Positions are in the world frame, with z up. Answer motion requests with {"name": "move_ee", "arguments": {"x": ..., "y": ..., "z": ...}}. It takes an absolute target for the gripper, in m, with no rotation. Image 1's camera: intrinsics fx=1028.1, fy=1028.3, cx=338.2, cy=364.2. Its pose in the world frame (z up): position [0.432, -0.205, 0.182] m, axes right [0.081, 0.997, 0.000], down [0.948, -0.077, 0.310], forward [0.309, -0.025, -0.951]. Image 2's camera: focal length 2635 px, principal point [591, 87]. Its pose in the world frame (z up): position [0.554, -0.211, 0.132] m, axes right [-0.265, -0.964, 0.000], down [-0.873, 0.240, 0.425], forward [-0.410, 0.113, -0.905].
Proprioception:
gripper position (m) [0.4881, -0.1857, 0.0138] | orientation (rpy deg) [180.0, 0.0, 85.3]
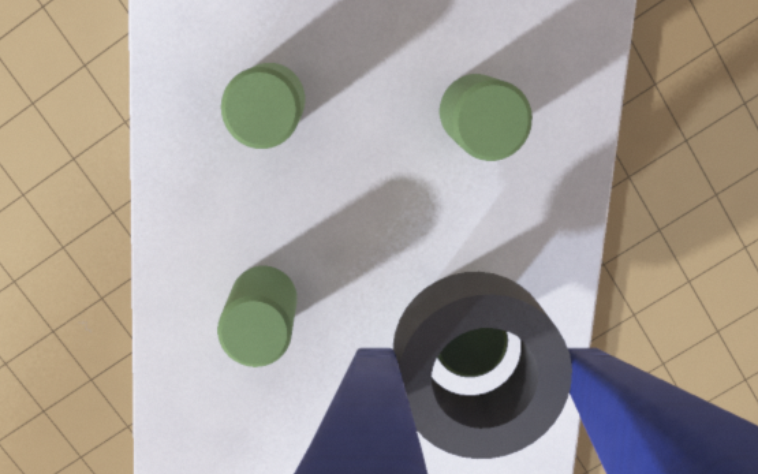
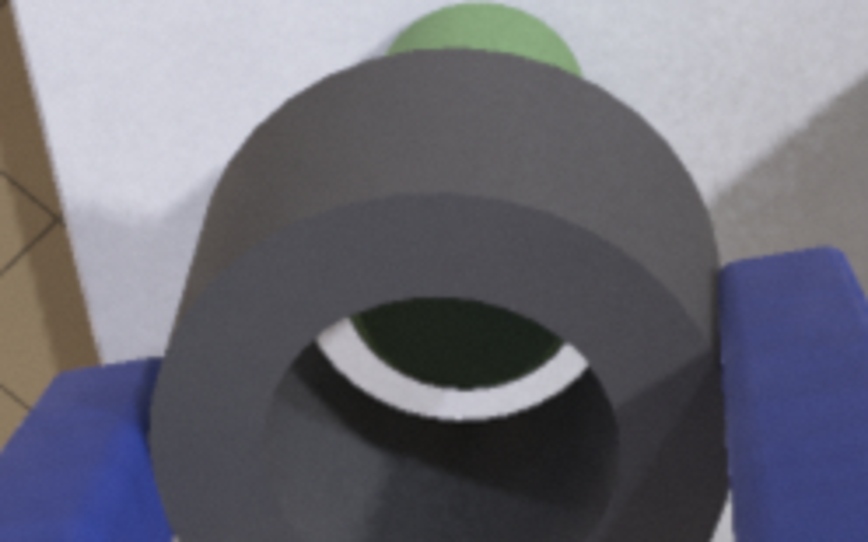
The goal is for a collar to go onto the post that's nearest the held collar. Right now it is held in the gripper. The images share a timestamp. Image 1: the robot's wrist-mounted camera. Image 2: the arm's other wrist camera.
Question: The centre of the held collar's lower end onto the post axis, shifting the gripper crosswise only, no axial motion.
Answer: {"name": "move_ee", "arguments": {"x": 0.4872, "y": -0.1856, "z": 0.0138}}
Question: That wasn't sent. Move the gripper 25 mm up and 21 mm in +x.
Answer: {"name": "move_ee", "arguments": {"x": 0.5091, "y": -0.1857, "z": 0.0388}}
